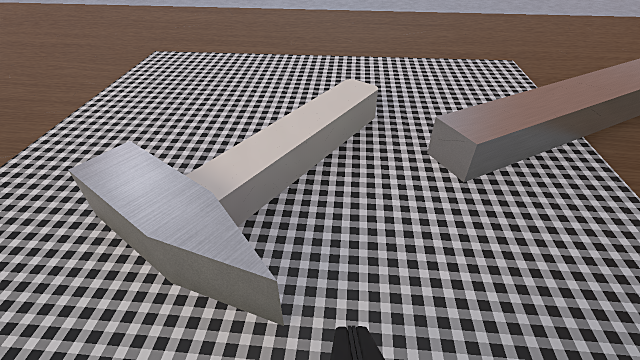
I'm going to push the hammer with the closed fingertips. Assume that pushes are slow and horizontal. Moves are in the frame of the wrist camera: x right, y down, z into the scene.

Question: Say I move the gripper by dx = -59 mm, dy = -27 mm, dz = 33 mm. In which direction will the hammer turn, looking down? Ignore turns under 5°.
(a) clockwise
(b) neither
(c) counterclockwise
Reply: a

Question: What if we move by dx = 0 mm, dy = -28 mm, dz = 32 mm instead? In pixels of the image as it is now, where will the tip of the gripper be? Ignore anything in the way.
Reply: (344, 234)

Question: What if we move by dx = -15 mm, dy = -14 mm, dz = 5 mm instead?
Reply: (306, 285)

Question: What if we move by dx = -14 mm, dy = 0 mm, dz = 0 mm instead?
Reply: (308, 331)
